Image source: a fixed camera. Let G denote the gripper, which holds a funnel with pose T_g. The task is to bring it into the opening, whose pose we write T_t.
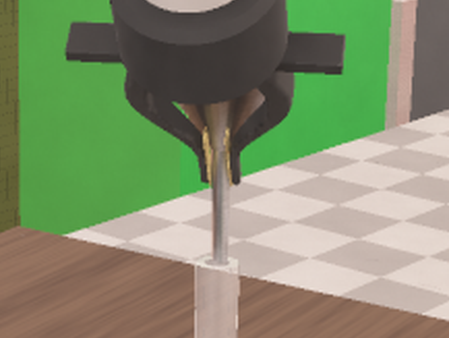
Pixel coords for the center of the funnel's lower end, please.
(219, 259)
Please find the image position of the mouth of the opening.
(217, 262)
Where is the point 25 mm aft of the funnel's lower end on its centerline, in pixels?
(220, 198)
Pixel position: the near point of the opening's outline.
(217, 266)
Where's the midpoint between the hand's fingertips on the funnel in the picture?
(221, 179)
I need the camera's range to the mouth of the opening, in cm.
69.6 cm
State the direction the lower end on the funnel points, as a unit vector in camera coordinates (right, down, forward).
[0.01, 0.95, 0.32]
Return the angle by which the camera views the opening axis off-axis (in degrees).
71
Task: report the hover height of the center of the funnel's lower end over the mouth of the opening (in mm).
0.4
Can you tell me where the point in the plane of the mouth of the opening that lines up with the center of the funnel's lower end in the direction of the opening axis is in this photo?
(219, 260)
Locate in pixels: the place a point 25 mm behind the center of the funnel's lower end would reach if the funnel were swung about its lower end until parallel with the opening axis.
(221, 198)
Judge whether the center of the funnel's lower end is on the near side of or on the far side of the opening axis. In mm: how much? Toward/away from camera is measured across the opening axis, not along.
Unclear from this view: probably between 7.0 mm to the near side and 4.0 mm to the far side. I'd look again from closer, or from another side.
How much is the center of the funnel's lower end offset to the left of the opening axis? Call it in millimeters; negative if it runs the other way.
-0.8
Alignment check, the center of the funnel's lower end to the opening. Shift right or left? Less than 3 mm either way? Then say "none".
none
